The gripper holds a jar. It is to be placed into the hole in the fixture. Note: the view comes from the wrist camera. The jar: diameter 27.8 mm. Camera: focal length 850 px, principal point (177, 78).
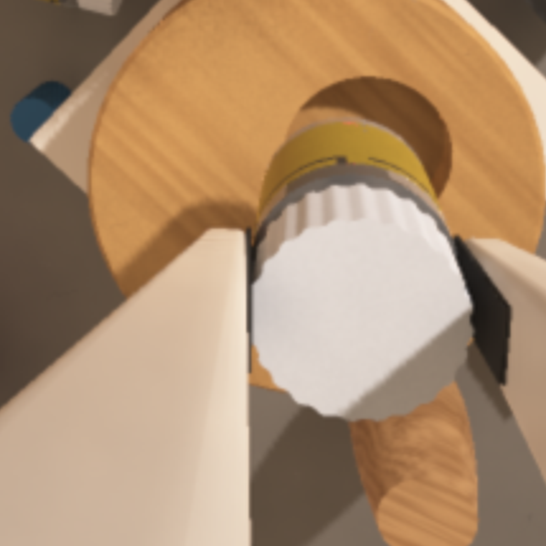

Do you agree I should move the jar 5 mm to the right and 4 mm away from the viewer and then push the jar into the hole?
Yes. It's already straight, so go ahead.
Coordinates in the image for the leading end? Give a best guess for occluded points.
(343, 192)
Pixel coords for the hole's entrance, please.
(366, 157)
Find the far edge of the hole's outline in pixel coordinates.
(379, 233)
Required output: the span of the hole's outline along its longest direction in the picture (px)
169 px
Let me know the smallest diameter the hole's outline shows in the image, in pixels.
156 px
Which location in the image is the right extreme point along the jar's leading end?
(414, 182)
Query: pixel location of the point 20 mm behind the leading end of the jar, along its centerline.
(348, 238)
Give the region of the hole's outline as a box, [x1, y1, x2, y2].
[283, 77, 452, 233]
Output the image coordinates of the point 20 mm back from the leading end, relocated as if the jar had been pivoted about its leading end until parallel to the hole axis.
(350, 242)
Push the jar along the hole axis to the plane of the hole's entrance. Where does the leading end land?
(337, 143)
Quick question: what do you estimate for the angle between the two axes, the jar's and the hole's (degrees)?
2 degrees
